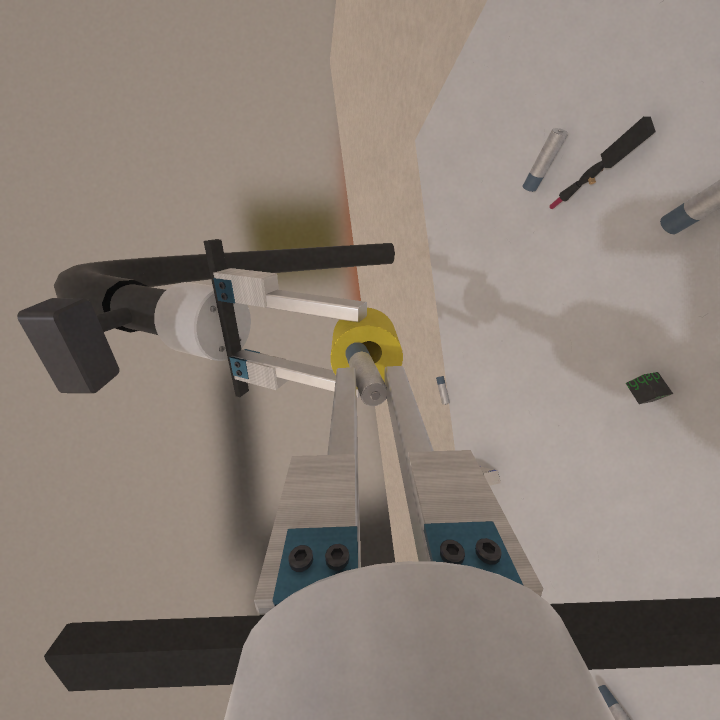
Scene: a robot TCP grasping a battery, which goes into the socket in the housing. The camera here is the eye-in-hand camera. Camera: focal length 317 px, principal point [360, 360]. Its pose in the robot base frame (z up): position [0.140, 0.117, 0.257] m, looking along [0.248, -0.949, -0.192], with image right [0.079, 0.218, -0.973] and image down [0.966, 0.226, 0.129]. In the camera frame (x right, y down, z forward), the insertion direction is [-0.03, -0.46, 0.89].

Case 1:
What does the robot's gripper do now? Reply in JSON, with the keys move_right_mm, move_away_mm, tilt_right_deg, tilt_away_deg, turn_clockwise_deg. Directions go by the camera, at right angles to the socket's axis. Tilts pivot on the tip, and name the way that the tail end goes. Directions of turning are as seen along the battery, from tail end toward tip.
{"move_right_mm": 8.0, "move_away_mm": 2.1, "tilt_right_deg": -10, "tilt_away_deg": -1, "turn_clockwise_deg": 0}
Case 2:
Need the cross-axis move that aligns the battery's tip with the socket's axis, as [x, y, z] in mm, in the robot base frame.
[1.9, 1.2, -7.9]
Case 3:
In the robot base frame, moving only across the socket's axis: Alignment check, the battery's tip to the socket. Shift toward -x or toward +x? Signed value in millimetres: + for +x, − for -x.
1.9
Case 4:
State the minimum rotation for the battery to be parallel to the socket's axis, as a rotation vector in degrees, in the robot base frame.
[9, -2, 0]
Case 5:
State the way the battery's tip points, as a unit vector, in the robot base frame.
[-0.24, -0.97, -0.03]
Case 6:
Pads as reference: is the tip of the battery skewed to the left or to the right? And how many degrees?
10.1 degrees left
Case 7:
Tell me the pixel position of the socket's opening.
[368, 353]
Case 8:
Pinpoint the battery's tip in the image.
[356, 352]
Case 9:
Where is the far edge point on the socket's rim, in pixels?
[369, 364]
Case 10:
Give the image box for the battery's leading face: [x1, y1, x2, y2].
[345, 342, 367, 362]
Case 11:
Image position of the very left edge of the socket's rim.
[355, 354]
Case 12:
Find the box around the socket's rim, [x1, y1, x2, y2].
[355, 341, 381, 364]
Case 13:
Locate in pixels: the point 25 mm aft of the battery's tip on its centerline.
[364, 371]
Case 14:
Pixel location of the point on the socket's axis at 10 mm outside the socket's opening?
[369, 360]
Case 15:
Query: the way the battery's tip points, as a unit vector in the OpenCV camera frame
[-0.20, -0.45, 0.87]
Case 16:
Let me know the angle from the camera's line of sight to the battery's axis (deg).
28.0
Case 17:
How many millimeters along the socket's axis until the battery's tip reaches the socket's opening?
1.2 mm
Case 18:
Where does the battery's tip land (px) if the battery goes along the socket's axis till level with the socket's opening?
[356, 351]
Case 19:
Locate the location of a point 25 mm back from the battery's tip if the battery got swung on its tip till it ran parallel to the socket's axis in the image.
[357, 371]
